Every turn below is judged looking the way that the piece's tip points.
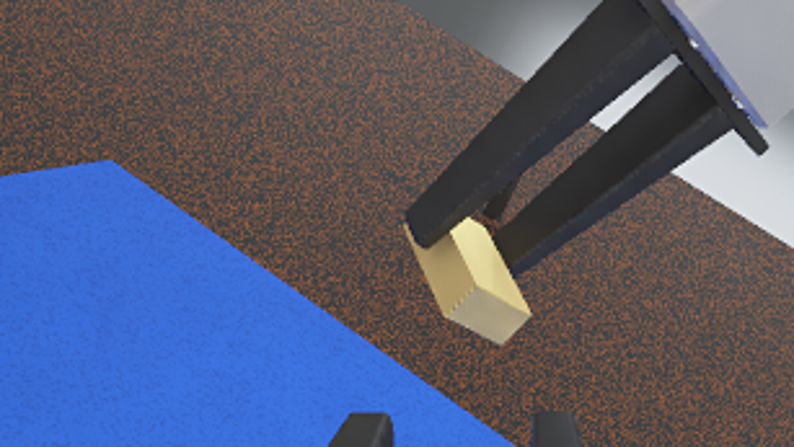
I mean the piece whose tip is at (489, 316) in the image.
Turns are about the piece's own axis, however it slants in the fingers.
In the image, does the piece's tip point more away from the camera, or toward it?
toward
